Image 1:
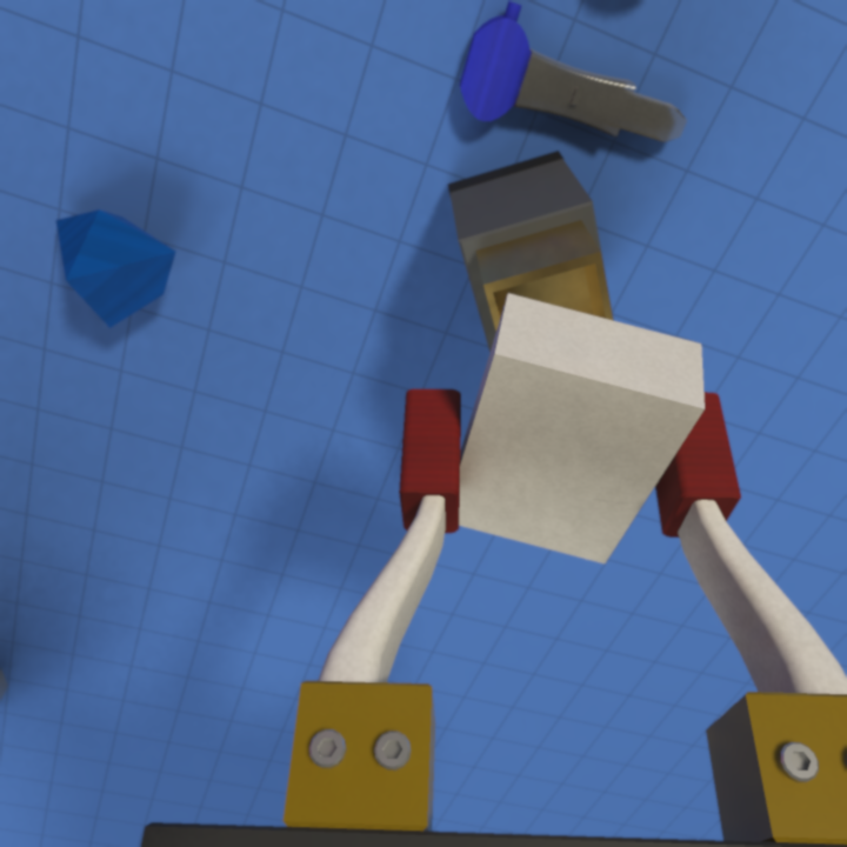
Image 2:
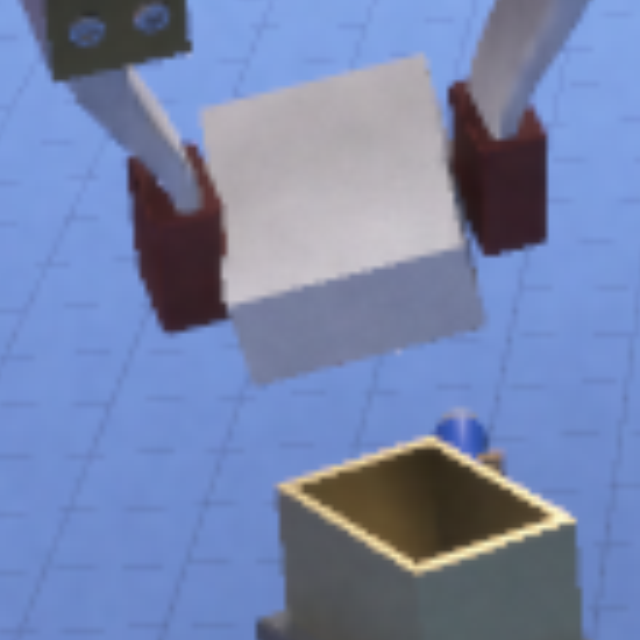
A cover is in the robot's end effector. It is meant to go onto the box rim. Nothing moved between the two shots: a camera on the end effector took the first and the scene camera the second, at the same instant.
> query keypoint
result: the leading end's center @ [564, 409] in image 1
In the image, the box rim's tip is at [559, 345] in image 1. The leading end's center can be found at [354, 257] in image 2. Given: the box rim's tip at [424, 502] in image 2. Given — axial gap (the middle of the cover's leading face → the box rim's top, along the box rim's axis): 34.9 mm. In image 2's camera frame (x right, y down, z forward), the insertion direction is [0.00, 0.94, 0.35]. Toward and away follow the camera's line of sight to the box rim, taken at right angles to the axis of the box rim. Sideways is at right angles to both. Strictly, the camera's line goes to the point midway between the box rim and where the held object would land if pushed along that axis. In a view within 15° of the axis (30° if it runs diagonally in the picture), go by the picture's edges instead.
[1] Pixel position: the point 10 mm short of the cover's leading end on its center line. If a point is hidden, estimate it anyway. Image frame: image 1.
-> [559, 452]
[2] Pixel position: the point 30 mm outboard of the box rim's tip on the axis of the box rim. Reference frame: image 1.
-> [586, 419]
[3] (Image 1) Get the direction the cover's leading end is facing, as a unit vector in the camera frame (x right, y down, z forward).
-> [0.19, -0.72, 0.66]
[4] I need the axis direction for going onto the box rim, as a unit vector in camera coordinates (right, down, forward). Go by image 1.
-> [-0.04, -0.54, 0.84]
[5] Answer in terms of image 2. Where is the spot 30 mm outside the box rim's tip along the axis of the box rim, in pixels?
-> [407, 298]
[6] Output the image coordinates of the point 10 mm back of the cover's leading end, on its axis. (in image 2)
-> [336, 201]
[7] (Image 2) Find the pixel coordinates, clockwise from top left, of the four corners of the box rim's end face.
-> [275, 485], [431, 435], [575, 519], [416, 573]
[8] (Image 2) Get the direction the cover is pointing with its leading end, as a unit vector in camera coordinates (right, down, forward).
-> [0.10, 0.77, 0.63]
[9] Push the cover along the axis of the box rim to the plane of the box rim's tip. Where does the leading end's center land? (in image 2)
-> [374, 494]
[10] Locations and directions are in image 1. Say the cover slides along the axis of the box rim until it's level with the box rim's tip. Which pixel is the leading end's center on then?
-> [535, 324]
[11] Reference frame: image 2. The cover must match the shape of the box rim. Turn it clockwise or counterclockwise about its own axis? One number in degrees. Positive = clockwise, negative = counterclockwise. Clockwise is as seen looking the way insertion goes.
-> -27
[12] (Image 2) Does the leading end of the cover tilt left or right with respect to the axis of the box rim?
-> right
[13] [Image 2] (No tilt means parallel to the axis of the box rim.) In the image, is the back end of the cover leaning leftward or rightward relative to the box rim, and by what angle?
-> Leftward, 10°
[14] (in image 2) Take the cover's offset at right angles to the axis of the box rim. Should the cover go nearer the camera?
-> Yes
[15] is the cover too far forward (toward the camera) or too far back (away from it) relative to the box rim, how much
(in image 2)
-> too far back, 4.0 mm
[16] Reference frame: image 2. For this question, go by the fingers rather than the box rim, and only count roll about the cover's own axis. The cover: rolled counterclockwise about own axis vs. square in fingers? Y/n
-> no
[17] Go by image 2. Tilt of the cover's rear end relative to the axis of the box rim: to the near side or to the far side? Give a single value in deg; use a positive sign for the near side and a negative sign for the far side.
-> 17
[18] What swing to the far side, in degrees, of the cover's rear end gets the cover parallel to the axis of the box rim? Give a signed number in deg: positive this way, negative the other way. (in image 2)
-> 17
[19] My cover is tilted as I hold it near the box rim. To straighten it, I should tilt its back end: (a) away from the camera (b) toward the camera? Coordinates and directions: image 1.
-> b
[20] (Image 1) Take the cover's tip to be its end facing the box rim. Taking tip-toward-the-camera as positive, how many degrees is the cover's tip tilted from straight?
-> 9 degrees
